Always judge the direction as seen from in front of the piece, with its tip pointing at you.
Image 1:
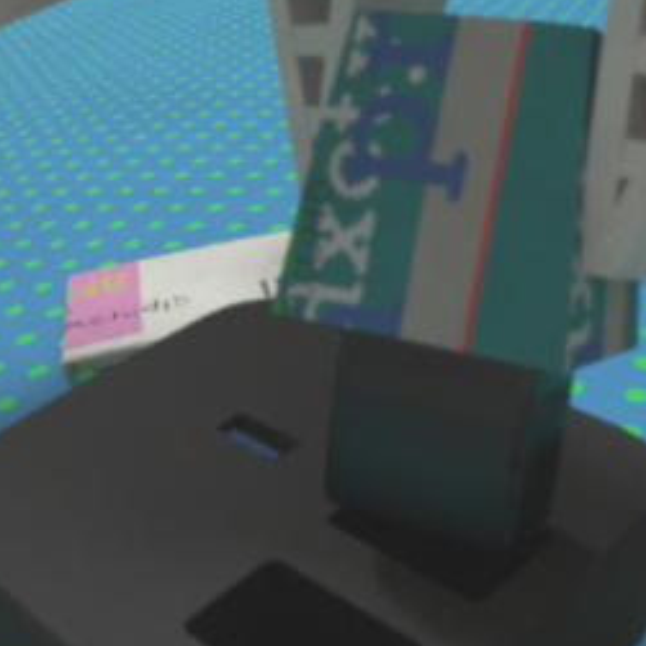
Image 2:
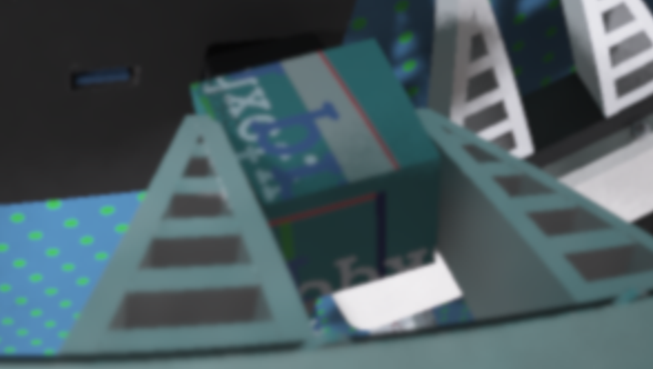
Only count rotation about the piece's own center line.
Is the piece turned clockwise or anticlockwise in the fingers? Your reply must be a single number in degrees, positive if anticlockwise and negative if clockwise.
-14
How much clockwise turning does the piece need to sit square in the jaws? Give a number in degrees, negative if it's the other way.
-14
